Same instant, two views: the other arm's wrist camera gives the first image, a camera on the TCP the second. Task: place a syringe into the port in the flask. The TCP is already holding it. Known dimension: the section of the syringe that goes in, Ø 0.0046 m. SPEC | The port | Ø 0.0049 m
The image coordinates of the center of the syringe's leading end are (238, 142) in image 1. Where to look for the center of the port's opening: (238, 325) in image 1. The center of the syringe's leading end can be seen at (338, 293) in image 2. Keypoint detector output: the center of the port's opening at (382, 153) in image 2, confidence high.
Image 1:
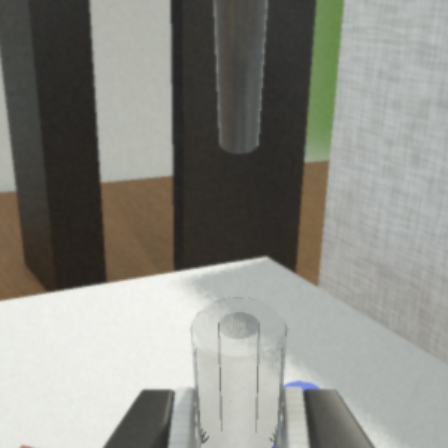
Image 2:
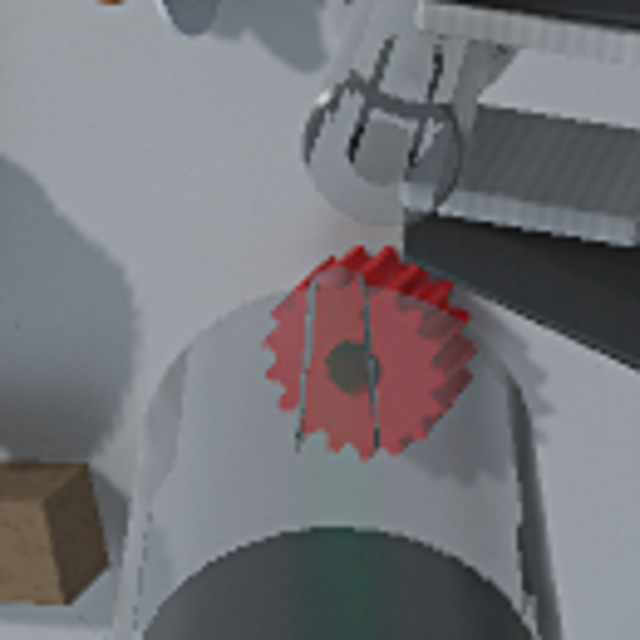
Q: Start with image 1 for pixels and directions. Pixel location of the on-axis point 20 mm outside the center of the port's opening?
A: (238, 171)
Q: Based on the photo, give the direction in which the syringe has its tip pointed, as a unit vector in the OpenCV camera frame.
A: [-0.01, 0.63, 0.78]
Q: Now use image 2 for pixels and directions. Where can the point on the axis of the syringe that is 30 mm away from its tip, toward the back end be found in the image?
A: (337, 545)
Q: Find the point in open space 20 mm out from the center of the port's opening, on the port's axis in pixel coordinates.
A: (344, 273)
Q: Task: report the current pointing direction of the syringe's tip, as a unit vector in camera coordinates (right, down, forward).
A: [0.02, -0.55, 0.83]
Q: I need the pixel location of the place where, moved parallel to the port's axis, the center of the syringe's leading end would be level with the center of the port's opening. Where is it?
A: (382, 153)
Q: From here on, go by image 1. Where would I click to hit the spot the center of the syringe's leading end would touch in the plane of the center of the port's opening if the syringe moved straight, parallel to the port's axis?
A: (238, 325)
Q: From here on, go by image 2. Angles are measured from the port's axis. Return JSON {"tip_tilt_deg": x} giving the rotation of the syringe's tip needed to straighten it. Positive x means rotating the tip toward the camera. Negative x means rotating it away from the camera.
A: {"tip_tilt_deg": 2}
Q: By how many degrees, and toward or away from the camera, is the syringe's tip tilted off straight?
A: 2 degrees, away from the camera.
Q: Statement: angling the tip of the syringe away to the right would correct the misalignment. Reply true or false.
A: true
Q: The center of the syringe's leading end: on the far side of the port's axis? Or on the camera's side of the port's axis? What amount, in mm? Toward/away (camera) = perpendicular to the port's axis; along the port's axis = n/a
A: 0.0 mm
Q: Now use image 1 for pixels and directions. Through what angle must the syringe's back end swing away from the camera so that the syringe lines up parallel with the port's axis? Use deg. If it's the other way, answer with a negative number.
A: 8
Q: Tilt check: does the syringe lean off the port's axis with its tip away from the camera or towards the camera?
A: away
